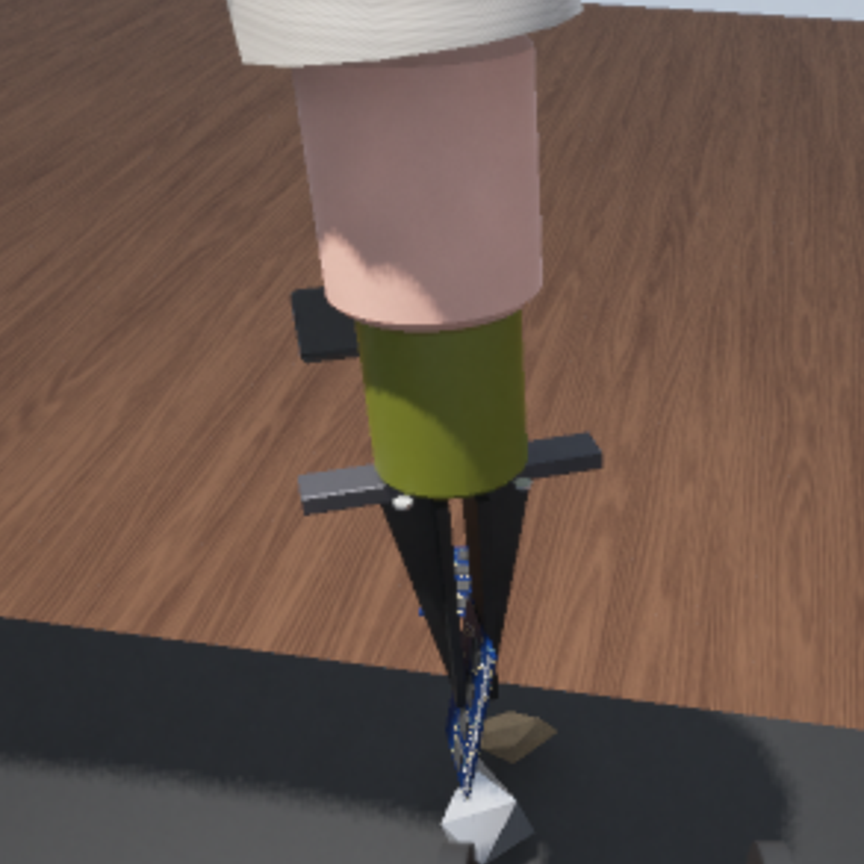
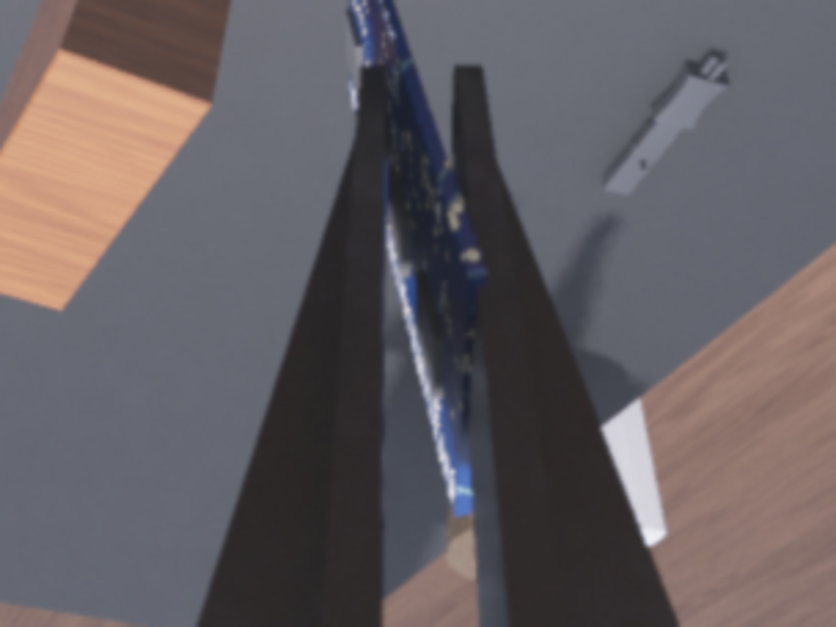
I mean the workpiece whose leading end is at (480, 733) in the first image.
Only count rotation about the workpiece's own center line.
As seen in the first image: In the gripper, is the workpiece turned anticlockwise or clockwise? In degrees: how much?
12.3 degrees clockwise
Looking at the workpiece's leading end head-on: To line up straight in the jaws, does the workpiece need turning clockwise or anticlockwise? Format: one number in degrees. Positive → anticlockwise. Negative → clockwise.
12.3
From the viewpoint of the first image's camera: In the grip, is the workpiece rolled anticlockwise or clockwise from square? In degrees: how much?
12.3 degrees clockwise
